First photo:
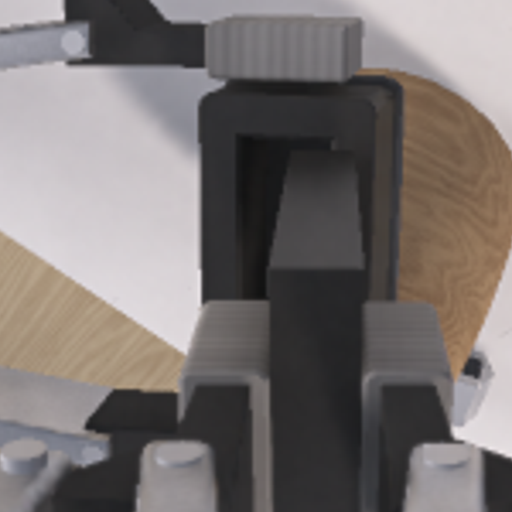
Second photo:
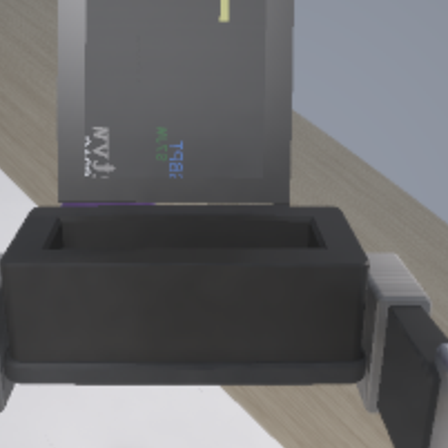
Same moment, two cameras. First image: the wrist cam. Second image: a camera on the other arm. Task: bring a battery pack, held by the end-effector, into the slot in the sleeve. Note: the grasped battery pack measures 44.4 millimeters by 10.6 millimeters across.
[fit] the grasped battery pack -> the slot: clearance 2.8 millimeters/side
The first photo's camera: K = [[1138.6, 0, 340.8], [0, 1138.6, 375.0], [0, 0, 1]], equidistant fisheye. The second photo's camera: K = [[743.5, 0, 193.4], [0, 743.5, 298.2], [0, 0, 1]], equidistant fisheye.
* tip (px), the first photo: (321, 274)
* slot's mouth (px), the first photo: (283, 277)
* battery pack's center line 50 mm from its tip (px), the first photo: (318, 387)
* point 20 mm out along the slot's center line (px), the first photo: (253, 312)
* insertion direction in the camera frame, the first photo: [0.20, -0.36, 0.91]
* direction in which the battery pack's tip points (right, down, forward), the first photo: [-0.01, -0.38, 0.92]
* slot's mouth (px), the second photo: (184, 230)
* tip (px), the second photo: (173, 200)
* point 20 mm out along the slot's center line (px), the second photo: (184, 127)
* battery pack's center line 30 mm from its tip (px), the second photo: (175, 48)
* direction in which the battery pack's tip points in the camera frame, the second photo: [-0.01, 0.97, 0.24]
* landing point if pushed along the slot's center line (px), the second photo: (174, 217)
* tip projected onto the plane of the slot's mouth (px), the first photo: (326, 269)
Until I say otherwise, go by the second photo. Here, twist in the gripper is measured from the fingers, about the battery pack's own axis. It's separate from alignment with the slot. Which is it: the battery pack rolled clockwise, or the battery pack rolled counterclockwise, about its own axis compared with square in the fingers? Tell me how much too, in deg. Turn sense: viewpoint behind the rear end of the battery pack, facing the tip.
0°
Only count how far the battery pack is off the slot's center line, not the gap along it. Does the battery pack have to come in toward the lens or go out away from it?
in
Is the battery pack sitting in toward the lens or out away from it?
out
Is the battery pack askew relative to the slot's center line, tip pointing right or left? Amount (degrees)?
left, 1°
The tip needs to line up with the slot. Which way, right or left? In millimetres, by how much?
right, 2 mm
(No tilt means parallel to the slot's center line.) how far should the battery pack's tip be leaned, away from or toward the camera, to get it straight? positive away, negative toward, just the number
+12°
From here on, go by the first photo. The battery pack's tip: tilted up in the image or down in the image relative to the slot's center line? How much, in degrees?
up, 1°
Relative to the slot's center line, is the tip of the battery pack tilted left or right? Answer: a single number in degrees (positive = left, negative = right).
12
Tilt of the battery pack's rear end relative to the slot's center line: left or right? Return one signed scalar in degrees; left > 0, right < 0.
-12
